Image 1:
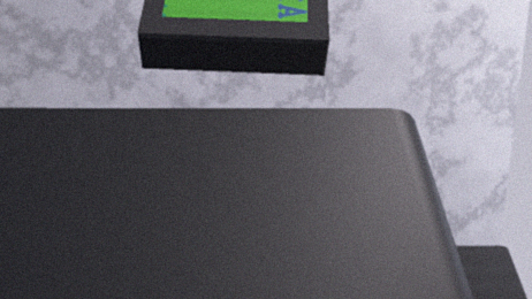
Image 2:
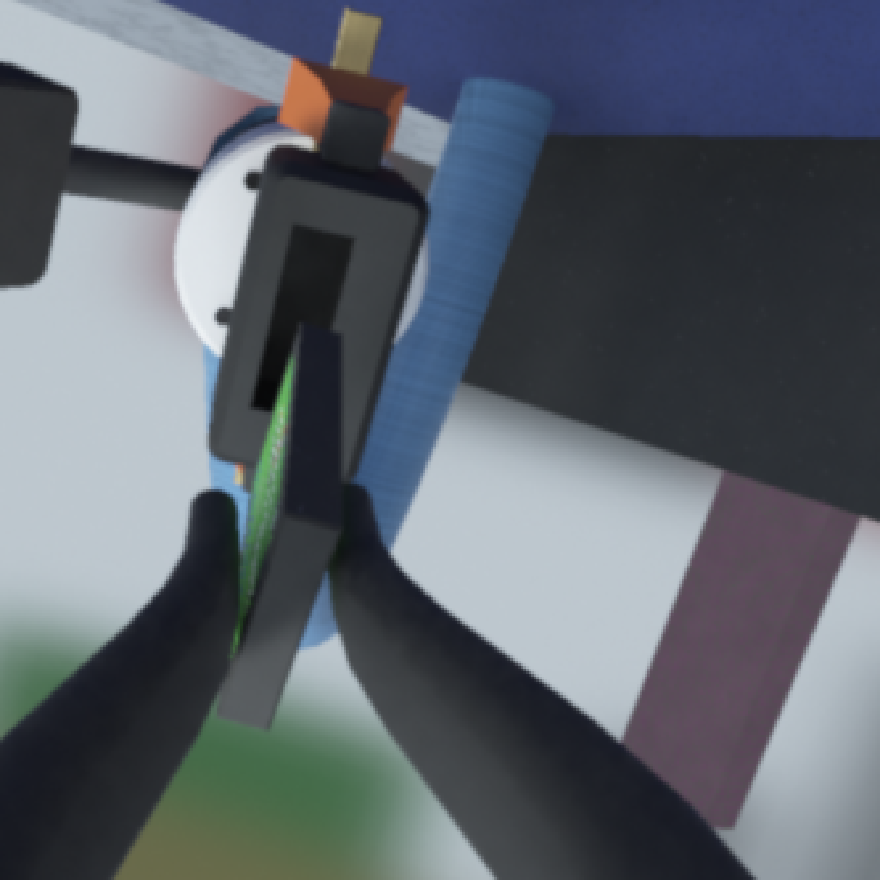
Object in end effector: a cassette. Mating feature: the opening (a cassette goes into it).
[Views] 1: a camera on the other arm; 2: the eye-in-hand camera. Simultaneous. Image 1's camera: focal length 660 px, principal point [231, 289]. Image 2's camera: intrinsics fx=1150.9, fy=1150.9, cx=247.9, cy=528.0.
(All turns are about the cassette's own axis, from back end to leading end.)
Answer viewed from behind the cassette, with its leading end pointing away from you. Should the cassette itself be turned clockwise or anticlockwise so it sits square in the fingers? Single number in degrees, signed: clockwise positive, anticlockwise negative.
-18

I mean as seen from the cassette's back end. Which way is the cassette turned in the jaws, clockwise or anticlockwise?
Clockwise

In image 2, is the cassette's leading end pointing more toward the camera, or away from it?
Away
